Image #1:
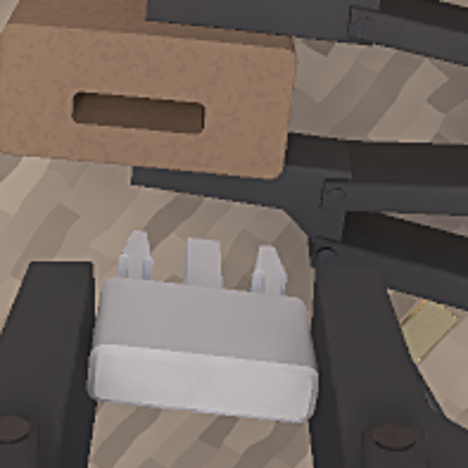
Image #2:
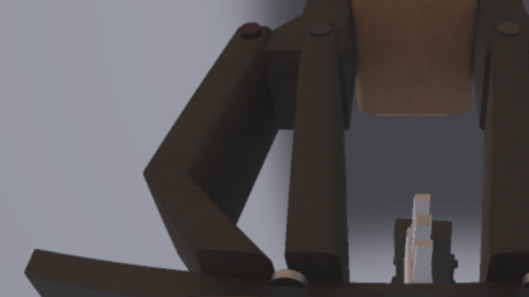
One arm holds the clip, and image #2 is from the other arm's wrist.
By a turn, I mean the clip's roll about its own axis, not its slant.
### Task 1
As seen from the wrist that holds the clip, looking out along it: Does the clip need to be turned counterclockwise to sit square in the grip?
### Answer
yes
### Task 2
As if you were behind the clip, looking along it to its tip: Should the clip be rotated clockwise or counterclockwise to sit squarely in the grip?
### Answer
counterclockwise
